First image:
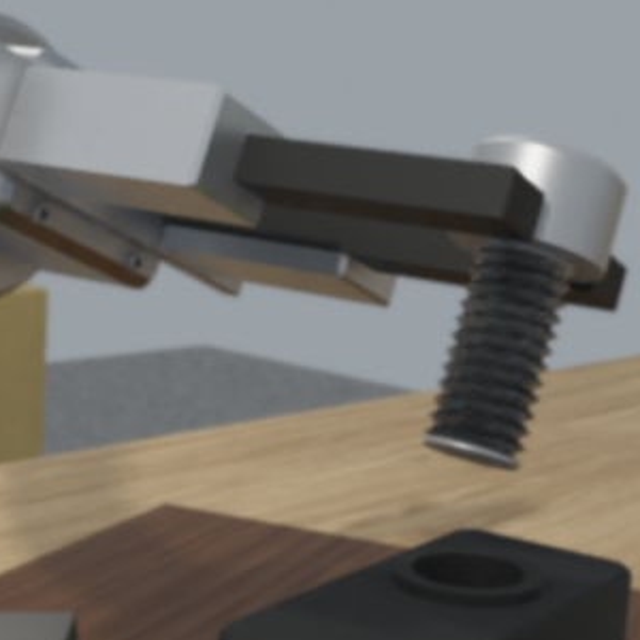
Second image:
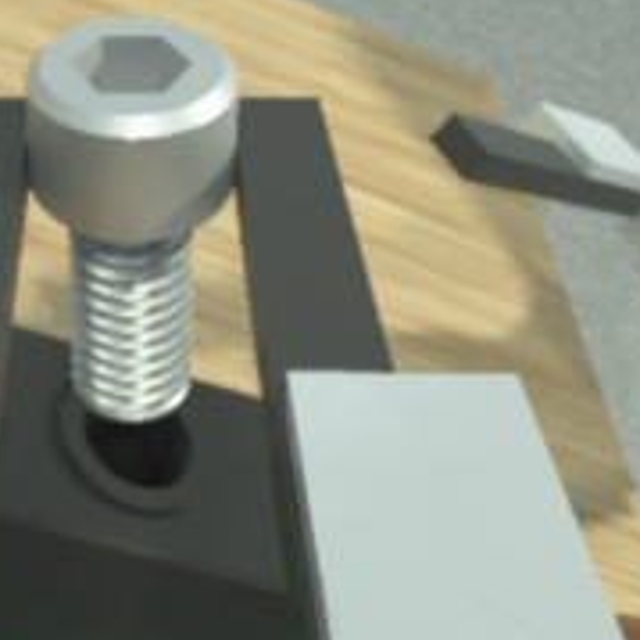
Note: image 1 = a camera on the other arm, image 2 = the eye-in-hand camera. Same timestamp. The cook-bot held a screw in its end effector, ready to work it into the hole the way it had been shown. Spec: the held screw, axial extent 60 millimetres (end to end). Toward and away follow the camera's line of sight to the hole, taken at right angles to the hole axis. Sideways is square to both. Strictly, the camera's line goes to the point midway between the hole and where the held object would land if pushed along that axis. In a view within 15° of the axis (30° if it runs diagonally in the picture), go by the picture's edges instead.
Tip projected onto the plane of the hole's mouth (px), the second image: (92, 451)
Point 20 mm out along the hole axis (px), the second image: (180, 356)
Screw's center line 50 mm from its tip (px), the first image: (539, 209)
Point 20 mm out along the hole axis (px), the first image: (477, 464)
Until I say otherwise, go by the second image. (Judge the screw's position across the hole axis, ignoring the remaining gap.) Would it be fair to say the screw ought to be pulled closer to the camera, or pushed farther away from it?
pushed
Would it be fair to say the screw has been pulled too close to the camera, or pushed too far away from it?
pulled
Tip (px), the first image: (469, 457)
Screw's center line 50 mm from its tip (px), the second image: (131, 120)
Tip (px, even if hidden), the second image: (131, 376)
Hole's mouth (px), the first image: (468, 570)
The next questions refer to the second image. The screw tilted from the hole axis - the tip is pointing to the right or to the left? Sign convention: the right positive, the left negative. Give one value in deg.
20
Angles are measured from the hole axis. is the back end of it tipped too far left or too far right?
left
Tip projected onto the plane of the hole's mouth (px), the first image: (462, 553)
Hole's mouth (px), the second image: (138, 434)
